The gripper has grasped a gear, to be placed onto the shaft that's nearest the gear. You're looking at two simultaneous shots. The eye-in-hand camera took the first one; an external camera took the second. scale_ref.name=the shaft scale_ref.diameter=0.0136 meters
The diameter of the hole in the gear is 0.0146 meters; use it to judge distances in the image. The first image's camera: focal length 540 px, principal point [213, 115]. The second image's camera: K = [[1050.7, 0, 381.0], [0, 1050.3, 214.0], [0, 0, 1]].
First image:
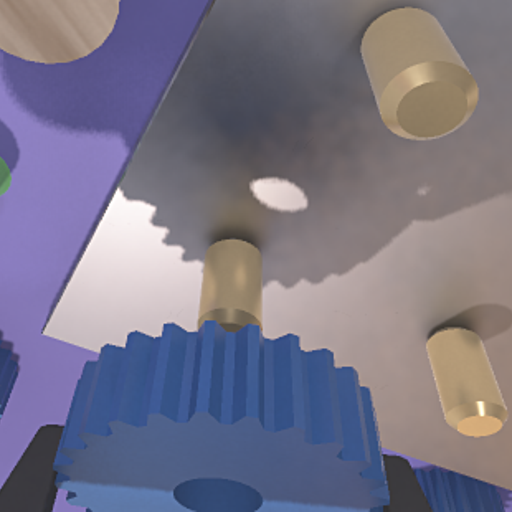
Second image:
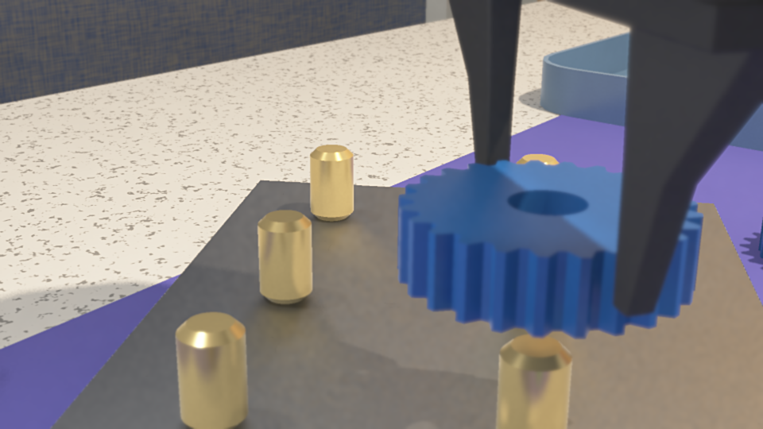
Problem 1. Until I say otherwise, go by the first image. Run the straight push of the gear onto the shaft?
Yes. It's lined up and straight, so guide it straight on.
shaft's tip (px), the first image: [229, 336]
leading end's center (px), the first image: [223, 410]
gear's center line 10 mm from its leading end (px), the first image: [219, 470]
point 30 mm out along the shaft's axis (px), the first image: [219, 507]
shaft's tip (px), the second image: [536, 345]
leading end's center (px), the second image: [543, 274]
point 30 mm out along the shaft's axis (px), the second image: [545, 194]
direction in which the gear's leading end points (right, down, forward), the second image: [-0.01, 0.94, 0.33]
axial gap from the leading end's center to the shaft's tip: 14.7 mm
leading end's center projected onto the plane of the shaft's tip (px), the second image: [538, 345]
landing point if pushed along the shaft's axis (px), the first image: [227, 337]
